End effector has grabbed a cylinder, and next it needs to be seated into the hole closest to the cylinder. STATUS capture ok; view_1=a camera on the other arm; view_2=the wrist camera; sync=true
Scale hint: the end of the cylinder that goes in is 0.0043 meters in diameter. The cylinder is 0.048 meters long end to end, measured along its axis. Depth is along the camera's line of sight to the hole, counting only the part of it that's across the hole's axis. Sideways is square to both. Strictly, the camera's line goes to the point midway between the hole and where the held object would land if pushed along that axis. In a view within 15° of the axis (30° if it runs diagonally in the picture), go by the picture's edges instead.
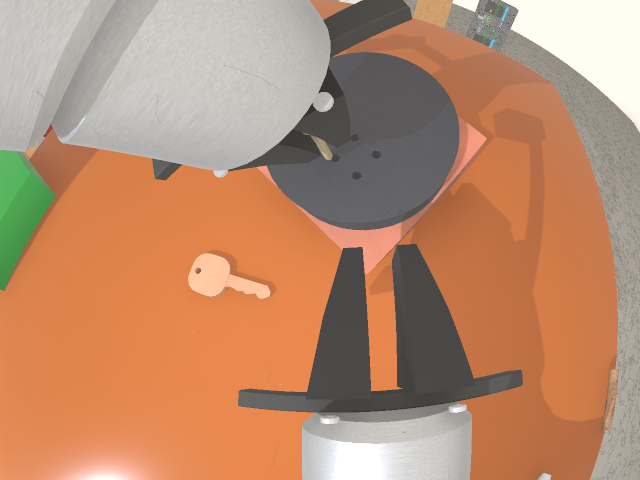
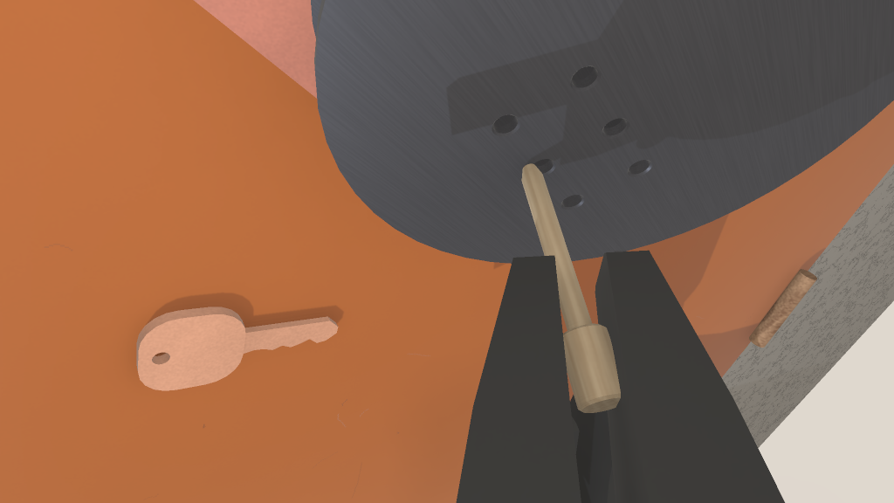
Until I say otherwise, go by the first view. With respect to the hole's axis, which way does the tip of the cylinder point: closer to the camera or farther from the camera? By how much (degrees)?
2° farther
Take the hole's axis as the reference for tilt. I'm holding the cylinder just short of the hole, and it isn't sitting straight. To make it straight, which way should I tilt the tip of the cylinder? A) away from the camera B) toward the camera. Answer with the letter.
B
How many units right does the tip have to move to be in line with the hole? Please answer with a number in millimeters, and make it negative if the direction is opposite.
3
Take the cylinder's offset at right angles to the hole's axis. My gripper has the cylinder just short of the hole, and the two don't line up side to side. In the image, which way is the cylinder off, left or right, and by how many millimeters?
Left, 3 mm
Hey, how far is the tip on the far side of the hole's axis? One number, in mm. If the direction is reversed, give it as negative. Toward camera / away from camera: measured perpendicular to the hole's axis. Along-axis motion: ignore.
1
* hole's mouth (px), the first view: (335, 157)
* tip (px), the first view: (329, 157)
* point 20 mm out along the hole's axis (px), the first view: (326, 141)
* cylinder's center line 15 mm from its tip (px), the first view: (322, 146)
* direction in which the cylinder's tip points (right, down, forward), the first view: [0.26, 0.08, 0.96]
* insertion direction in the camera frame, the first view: [0.26, 0.11, 0.96]
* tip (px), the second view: (529, 168)
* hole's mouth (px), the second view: (542, 168)
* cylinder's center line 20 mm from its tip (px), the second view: (556, 252)
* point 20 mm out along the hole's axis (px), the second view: (571, 249)
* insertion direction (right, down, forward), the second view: [-0.17, -0.82, 0.54]
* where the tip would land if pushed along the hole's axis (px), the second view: (528, 167)
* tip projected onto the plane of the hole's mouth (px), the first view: (329, 158)
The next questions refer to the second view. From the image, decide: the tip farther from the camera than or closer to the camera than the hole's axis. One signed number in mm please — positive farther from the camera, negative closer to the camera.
-2
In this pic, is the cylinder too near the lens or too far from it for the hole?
Too near
